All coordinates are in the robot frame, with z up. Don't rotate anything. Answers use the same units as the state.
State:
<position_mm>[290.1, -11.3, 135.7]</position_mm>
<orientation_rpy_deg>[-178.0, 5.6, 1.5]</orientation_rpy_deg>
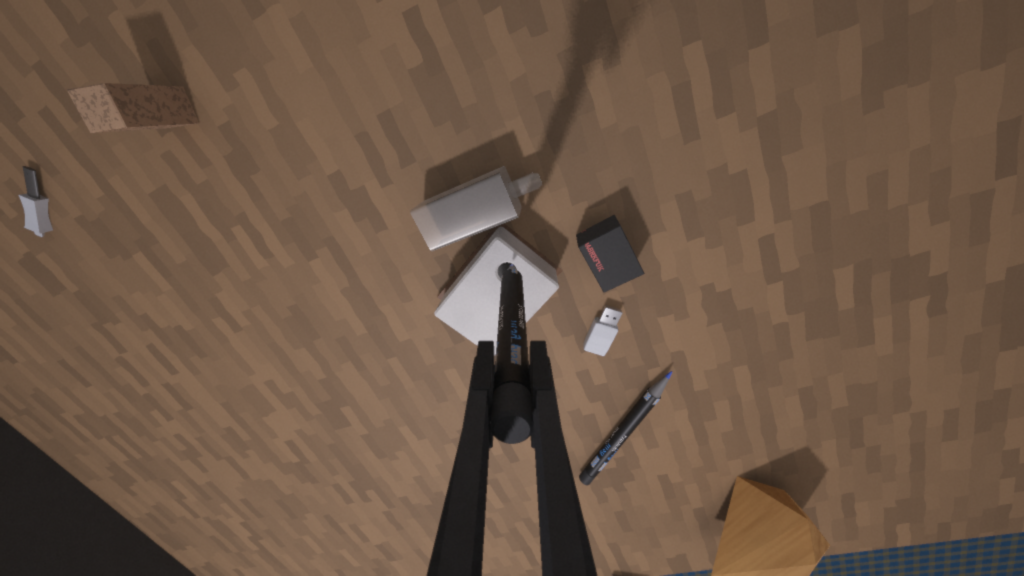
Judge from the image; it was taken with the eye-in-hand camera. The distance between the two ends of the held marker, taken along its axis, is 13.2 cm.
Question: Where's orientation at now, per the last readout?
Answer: [-178.0, 5.6, 1.5]

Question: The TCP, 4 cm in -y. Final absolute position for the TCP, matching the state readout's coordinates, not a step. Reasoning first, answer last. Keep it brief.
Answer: Now at [290.1, -11.3, 135.7]
Move by [0.0, -40.0, 0.0]
x: 290.1 + 0.0 = 290.1
y: -11.3 - 40.0 = -51.3
z: 135.7 + 0.0 = 135.7
Answer: [290.1, -51.3, 135.7]
